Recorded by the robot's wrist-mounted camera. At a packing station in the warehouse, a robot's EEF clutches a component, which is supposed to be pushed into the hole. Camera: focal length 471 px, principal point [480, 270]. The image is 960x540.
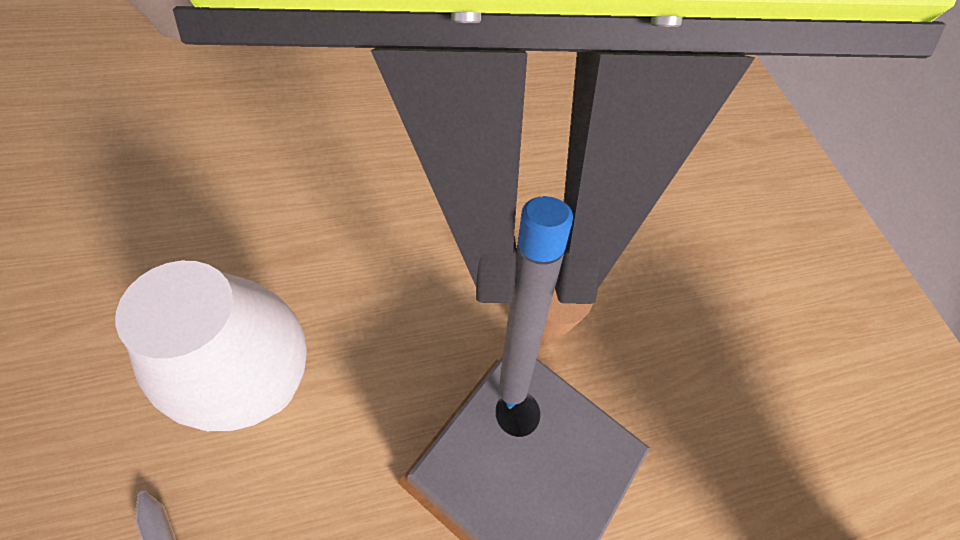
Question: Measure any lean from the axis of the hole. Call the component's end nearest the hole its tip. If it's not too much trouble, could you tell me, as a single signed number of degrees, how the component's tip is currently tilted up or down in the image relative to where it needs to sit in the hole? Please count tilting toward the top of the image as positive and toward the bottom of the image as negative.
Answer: -9°
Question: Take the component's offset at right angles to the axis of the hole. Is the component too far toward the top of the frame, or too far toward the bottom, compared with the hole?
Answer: Too far toward the top
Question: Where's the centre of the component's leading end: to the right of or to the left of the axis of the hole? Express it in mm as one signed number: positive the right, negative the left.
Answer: -3.6
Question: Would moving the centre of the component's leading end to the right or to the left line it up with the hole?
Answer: Right
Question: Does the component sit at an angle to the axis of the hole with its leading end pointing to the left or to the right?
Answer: Right
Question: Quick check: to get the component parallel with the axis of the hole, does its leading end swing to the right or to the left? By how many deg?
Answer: Left, 7°
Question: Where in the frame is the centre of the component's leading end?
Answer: [509, 407]
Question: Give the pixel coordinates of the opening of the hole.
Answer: [518, 412]
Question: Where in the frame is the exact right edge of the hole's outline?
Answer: [540, 413]
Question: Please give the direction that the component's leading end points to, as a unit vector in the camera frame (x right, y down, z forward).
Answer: [-0.02, 0.60, 0.80]
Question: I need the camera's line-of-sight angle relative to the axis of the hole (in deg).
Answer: 16°
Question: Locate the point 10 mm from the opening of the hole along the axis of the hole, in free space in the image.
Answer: [523, 407]
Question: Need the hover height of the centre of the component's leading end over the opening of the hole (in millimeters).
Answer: 1.1 mm
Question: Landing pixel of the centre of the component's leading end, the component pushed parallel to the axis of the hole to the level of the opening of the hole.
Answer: [509, 407]
